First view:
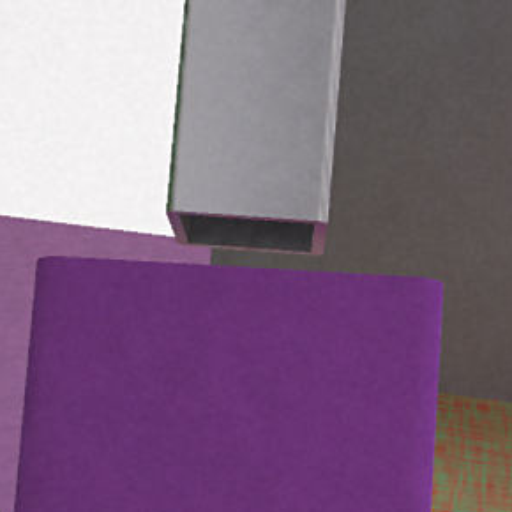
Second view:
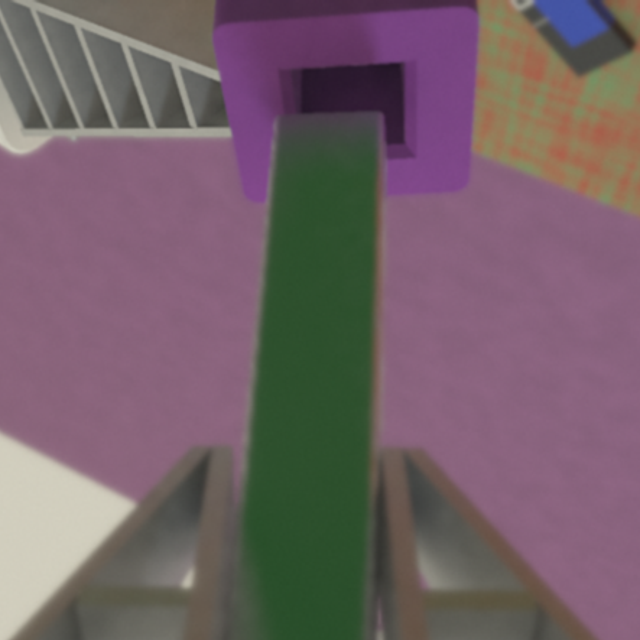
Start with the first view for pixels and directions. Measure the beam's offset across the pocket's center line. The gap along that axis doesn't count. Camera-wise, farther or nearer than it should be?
Nearer
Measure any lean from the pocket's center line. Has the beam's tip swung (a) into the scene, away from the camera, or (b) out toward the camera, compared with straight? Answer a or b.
a
